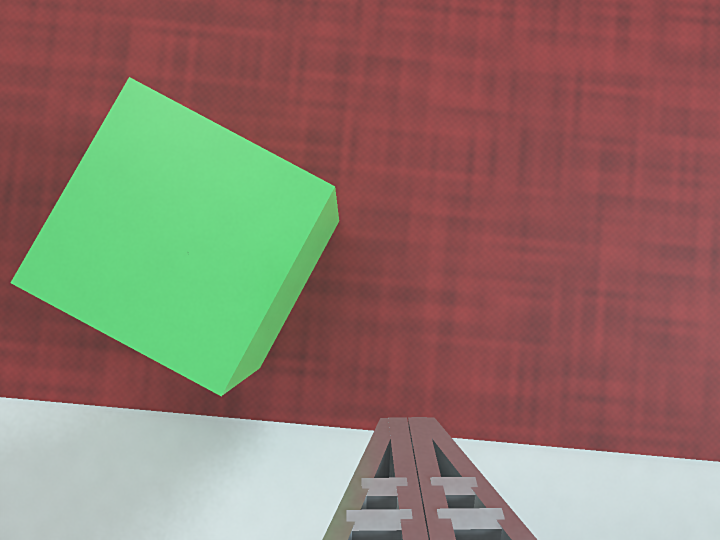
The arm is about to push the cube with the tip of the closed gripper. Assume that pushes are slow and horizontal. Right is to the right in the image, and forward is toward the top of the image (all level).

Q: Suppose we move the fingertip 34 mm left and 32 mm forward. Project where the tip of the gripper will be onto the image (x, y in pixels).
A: (218, 268)

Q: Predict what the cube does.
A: It slides along with almost no turn.

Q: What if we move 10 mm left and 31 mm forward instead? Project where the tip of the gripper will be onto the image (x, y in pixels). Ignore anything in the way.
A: (348, 276)
